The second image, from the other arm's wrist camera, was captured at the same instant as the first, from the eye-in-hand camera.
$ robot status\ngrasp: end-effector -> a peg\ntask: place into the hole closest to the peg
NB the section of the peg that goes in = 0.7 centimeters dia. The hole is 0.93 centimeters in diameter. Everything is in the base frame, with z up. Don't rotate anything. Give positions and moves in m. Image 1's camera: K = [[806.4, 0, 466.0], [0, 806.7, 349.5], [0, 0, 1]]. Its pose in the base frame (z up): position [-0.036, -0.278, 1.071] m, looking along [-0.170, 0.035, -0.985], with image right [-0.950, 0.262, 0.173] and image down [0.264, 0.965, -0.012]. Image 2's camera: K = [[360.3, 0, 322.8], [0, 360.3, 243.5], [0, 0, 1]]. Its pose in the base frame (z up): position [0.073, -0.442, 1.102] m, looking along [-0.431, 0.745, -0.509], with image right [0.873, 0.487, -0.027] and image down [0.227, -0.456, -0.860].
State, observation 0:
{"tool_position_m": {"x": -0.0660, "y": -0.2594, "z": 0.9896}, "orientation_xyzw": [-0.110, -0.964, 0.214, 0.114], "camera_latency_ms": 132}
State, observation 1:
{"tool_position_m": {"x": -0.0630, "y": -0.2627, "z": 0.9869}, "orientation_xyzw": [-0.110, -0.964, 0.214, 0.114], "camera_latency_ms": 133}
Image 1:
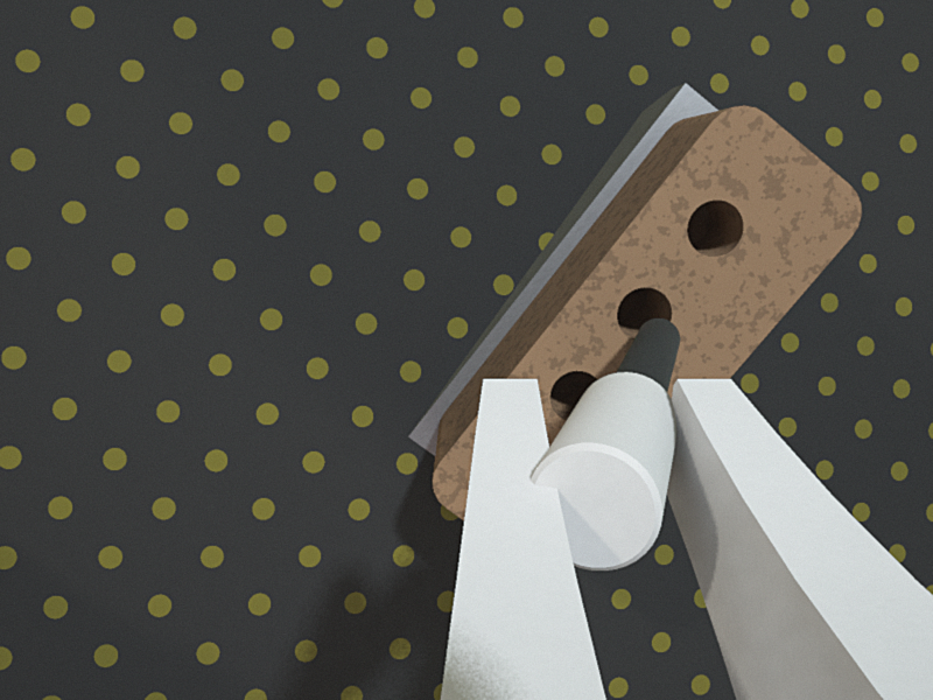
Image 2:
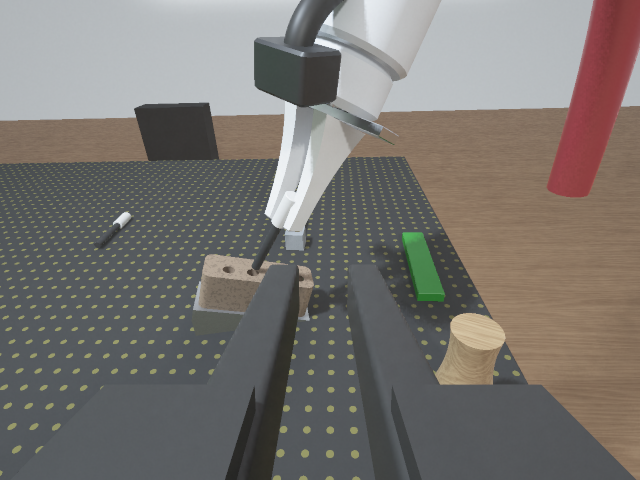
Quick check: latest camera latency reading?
133 ms

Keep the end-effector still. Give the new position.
{"x": -0.0630, "y": -0.2627, "z": 0.9869}

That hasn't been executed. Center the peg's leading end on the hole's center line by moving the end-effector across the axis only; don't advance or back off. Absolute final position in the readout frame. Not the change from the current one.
{"x": -0.0621, "y": -0.2665, "z": 0.9874}

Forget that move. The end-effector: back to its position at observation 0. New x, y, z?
{"x": -0.0660, "y": -0.2594, "z": 0.9896}
